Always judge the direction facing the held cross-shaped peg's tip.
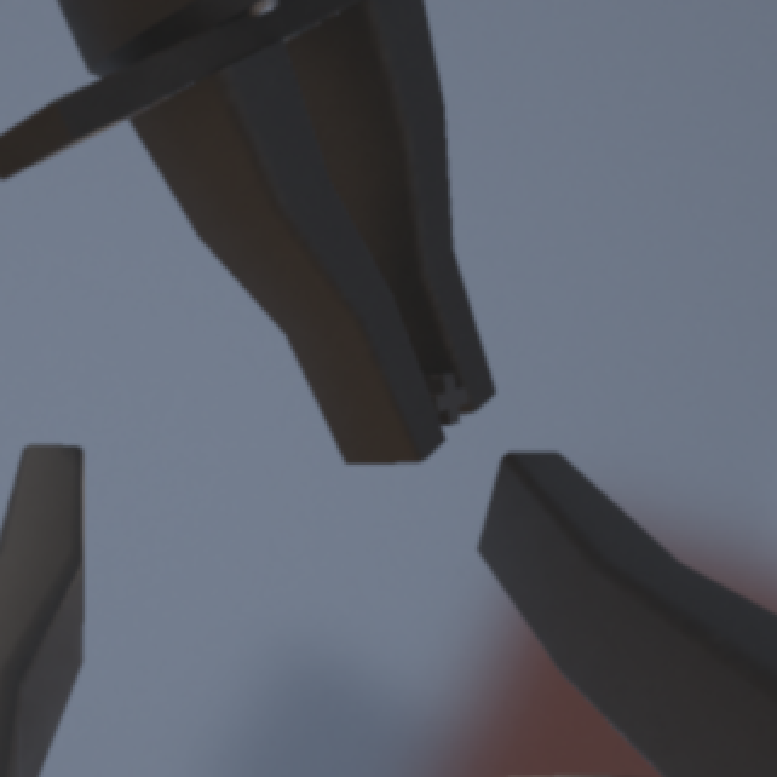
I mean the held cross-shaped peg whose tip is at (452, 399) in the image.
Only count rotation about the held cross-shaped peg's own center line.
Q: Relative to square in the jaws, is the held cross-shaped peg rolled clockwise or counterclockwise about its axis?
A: clockwise

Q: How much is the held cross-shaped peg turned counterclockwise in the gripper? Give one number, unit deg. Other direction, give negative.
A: -17
